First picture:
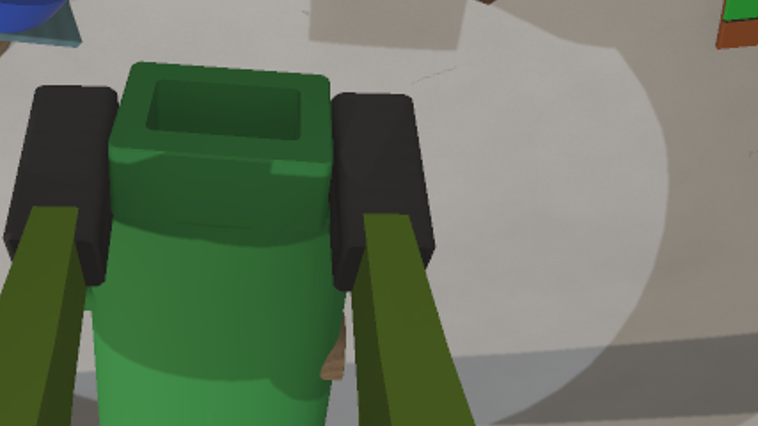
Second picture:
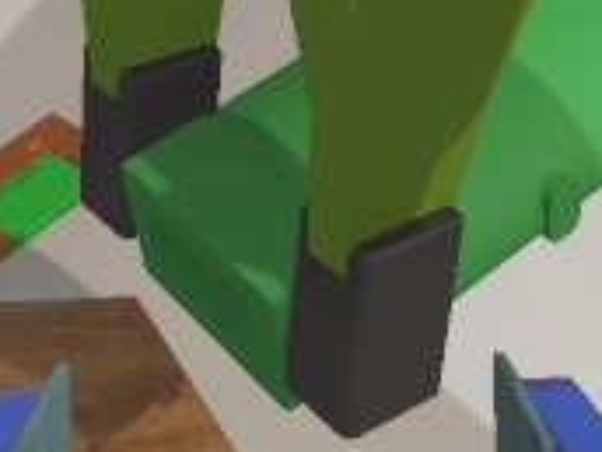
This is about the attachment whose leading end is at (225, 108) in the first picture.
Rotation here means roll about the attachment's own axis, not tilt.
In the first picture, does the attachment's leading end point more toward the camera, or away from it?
Toward
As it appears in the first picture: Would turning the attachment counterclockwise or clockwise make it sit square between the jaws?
Counterclockwise
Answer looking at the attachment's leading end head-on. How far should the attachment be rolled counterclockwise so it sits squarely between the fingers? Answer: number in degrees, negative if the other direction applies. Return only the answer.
+4
